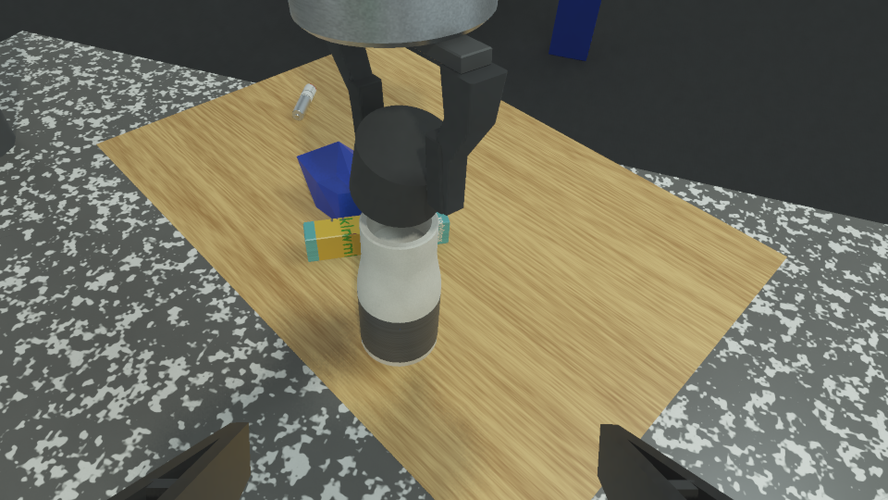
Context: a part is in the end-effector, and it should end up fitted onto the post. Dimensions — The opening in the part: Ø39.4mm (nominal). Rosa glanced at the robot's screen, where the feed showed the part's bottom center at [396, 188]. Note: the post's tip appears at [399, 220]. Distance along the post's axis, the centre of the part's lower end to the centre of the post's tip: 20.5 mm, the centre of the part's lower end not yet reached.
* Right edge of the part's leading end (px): [442, 192]
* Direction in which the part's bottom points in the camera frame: [-0.21, 0.50, 0.84]
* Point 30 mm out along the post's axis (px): [399, 170]
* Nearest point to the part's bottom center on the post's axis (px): [399, 187]

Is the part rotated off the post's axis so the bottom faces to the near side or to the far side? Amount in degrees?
Far side, 13 degrees

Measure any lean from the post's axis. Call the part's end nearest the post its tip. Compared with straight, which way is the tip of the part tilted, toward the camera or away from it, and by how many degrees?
Away from the camera, 13°

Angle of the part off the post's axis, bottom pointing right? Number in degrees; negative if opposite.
-9
